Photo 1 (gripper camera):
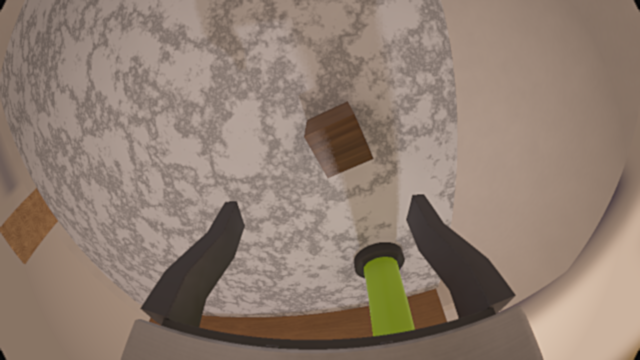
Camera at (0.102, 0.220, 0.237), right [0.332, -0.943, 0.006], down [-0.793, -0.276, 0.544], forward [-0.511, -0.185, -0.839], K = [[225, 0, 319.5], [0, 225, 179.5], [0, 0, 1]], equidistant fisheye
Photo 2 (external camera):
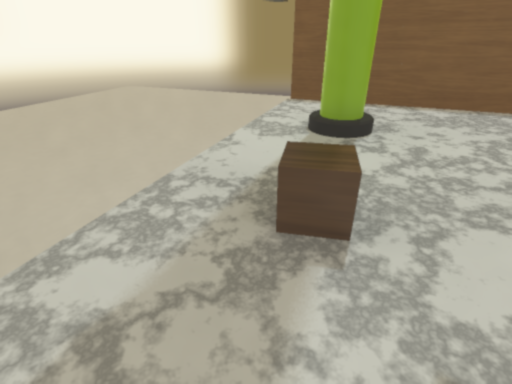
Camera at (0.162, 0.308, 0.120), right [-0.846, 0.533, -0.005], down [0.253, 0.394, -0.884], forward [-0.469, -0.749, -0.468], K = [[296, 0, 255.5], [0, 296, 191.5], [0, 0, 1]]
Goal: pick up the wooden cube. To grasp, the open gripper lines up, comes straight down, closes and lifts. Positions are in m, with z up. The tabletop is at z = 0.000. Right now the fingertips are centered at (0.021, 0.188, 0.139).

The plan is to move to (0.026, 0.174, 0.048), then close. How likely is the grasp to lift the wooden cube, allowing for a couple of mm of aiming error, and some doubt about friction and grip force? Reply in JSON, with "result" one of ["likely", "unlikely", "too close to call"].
{"result": "too close to call"}
